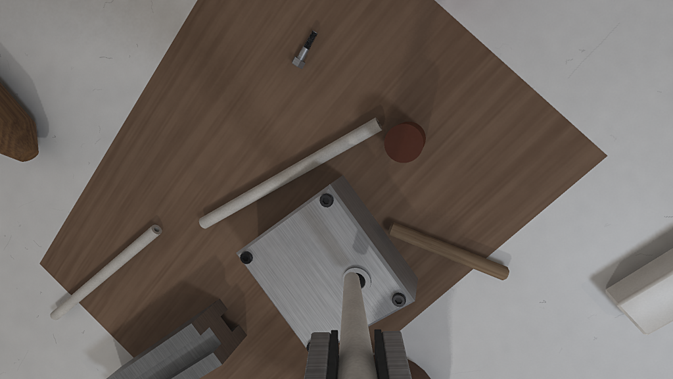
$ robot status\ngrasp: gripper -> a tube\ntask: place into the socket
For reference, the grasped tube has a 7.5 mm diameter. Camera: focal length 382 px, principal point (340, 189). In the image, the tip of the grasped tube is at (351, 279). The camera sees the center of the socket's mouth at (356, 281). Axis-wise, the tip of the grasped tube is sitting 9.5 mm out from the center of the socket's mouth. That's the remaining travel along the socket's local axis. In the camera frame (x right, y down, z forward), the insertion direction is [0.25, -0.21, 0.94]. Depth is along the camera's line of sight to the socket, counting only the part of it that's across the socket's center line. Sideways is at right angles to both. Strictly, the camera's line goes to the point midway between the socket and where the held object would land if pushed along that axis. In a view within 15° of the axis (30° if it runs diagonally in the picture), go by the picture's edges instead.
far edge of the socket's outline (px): (353, 288)
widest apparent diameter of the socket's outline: 18 px
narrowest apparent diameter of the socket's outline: 15 px
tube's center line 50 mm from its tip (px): (353, 303)
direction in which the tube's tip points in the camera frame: [0.02, 0.07, 1.00]
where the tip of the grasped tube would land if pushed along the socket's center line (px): (355, 271)
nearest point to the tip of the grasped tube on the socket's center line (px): (352, 289)
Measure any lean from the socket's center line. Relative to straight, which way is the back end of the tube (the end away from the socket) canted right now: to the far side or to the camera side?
Camera side
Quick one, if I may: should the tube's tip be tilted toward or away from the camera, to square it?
Toward
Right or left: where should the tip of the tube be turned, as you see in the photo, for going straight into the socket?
right
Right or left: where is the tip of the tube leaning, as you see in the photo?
left
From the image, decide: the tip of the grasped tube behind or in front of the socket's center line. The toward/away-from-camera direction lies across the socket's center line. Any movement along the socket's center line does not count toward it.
in front
